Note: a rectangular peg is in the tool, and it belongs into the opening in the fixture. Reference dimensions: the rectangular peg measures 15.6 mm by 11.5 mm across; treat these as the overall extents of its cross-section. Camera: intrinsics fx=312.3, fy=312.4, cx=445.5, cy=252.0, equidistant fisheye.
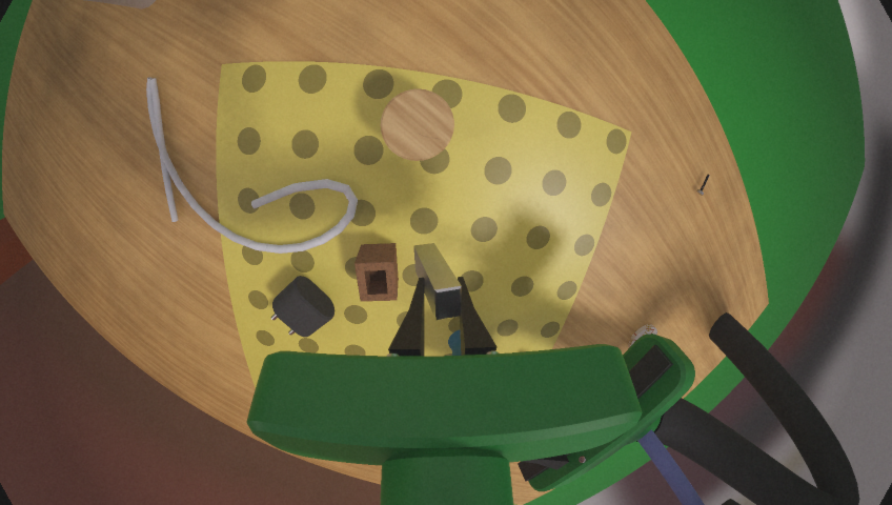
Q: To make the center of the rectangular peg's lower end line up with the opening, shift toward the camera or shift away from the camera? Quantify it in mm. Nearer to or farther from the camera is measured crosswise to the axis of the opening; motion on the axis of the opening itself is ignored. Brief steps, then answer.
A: Leading end at [424, 256], opening at [376, 282]
Gap along the axis ≈ 15.7 mm
Pushed straight in, it lands at [423, 244]
Its miss has a component of 41.4 px toward the camera
Scale that way ≈ 1.42 px/mm
Offset = 41.4 / 1.42 = 29.2 mm
Answer: away, 29.2 mm
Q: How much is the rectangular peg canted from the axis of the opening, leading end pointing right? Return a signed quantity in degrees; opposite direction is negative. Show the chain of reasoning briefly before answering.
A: Leading end at [424, 256]
30 mm back along its center line: [437, 282]
If it were straight, that would be at [426, 284]
The difference has a component of 10.5 px right
At about 2.09 px/mm, that's 10.5 / 2.09 = 5.0 mm
Its back end leans asin(5.0 / 30) = 10° that way, so its leading end points left
Answer: -10
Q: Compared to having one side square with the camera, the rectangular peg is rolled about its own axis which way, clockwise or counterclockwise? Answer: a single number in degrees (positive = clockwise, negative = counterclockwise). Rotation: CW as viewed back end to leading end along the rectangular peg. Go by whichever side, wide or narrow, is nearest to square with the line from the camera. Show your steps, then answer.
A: Across its leading end, its midline runs from [415, 257] to [432, 255]
Square to the camera, that would run from [416, 260] to [432, 252]
So it's rolled about 22° clockwise
Answer: 22
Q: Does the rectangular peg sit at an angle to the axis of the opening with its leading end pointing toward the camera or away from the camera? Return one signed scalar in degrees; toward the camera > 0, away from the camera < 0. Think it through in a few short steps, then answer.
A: Leading end at [424, 256]
30 mm back along its center line: [437, 282]
If it were straight, that would be at [426, 284]
The difference has a component of 2.6 px toward the camera
At about 1.8 px/mm, that's 2.6 / 1.8 = 1.4 mm
Its back end leans asin(1.4 / 30) = 3° that way, so its leading end points away from the camera
Answer: -3
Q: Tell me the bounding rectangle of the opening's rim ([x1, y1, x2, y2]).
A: [364, 270, 387, 294]
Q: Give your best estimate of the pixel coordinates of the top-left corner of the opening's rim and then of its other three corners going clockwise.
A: [364, 271], [385, 270], [387, 293], [367, 294]
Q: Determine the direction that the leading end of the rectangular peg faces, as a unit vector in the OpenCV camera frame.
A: [-0.27, -0.40, 0.88]
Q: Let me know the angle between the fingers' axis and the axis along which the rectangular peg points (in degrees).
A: 22°
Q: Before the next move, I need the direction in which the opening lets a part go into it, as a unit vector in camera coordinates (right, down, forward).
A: [-0.10, -0.44, 0.89]
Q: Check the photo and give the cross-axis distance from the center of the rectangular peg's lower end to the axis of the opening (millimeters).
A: 40.2 mm
